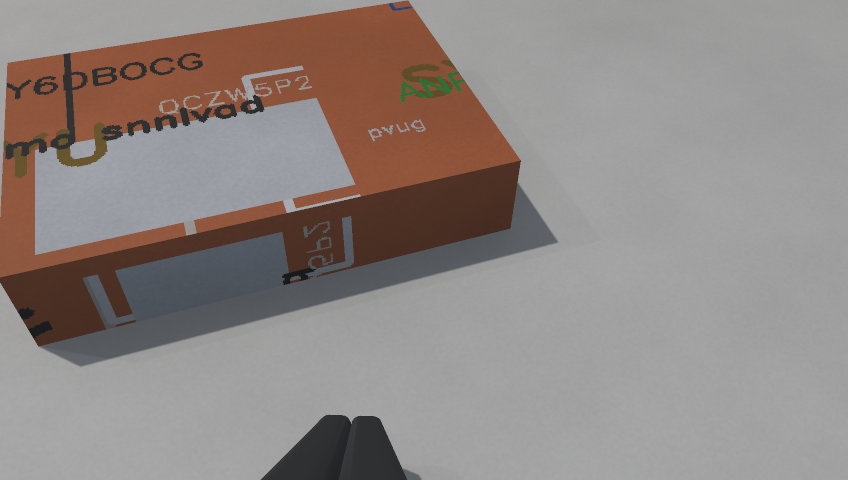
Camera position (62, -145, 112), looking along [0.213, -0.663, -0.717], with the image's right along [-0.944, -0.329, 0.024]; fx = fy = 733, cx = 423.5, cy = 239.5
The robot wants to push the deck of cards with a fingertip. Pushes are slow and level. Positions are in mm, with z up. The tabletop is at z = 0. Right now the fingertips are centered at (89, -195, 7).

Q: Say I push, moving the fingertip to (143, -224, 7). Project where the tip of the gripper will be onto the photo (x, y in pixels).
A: (157, 235)

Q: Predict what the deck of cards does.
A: It slides, and turns clockwise by about 15° (seen from above).

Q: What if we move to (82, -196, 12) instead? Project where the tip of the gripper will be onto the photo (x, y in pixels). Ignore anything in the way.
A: (395, 438)

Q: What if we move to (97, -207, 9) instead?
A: (331, 365)
